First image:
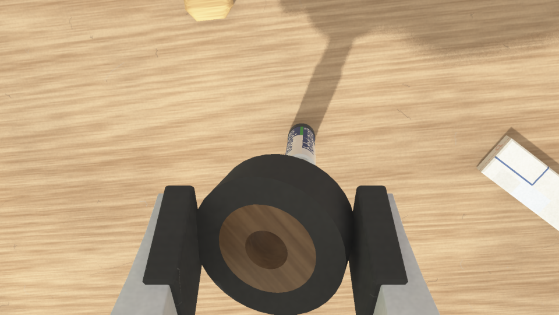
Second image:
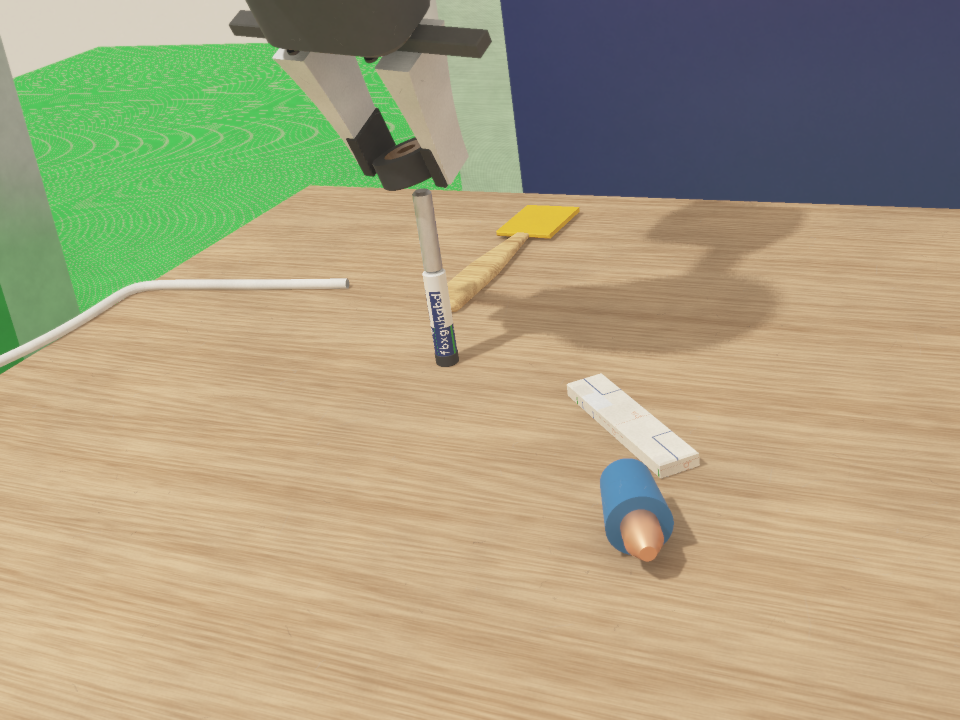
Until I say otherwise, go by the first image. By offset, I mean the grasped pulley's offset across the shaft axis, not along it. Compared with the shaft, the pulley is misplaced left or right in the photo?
Left
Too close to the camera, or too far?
Too close.
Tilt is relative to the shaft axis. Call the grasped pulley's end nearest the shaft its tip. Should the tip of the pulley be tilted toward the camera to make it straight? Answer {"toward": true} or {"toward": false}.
{"toward": false}
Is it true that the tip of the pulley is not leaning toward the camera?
No
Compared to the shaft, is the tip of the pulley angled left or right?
Right.
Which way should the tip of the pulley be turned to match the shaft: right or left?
Left
